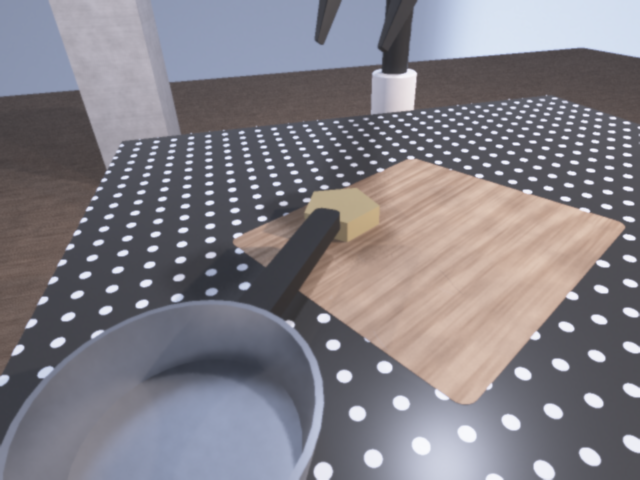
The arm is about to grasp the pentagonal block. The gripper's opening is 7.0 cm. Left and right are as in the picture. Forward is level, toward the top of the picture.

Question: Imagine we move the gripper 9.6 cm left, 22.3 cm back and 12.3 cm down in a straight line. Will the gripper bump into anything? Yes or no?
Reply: Yes
